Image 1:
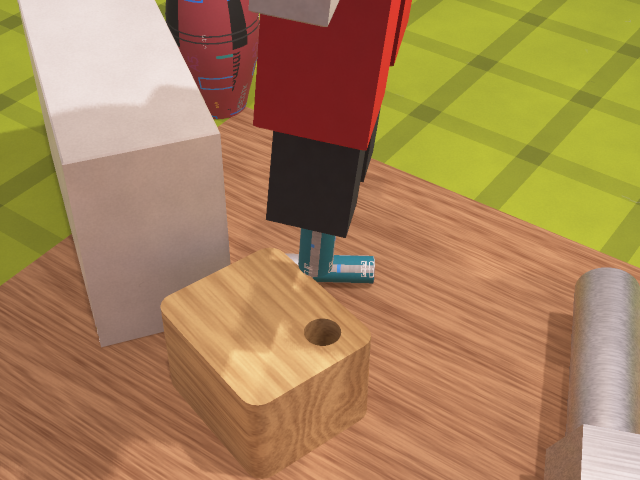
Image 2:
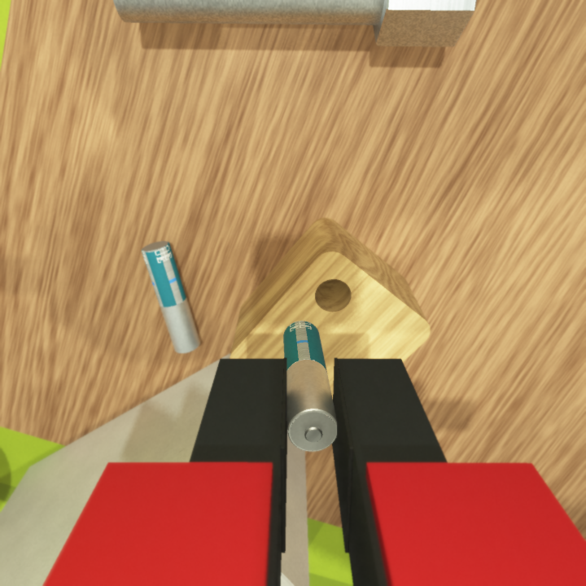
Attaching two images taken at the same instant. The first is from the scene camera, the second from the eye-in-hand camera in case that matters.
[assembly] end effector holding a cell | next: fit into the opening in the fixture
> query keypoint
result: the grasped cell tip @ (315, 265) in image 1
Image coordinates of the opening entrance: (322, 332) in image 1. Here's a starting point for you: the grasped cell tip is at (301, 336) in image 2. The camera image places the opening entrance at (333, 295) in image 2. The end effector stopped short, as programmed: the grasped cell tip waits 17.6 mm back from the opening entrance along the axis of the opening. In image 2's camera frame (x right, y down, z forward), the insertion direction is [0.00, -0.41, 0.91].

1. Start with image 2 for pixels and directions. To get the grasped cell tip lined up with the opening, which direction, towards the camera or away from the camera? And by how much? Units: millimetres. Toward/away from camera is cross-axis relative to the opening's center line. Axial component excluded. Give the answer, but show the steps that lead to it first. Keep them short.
Image 2: tip at (301, 336), opening at (333, 295)
Image 1: tip at (315, 265), opening at (322, 332)
Let g be the gap along the axis, d the offset away from image 2's camera, and s the offset to the right in image 2
s ≈ -10.7 mm
In image 2 it looks 10.2 mm out along the axis: 0.44 g + 0.9 d + 0.07 s = 10.2
In image 1 it looks 20.1 mm out along the axis: 0.69 g + 0.08 d - 0.72 s = 20.1
Solving: g = 17.5 mm, d = 3.6 mm
Answer: towards, 3.6 mm
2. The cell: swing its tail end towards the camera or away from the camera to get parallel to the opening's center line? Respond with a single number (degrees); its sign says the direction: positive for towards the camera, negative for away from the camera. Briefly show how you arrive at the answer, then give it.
If it were straight, the cell would be seen about 30° from end-on
It's seen about 26° from end-on
Its tail end leans 30 - 26 = 4° towards the camera, so its tip points away from the camera
Answer: -4
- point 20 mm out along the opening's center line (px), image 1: (322, 285)
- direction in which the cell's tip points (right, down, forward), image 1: [-0.07, 0.71, 0.70]
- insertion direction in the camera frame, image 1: [0.00, 0.75, 0.66]
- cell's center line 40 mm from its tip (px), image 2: (311, 420)
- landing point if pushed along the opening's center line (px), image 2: (300, 308)
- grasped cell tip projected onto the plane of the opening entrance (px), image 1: (315, 306)
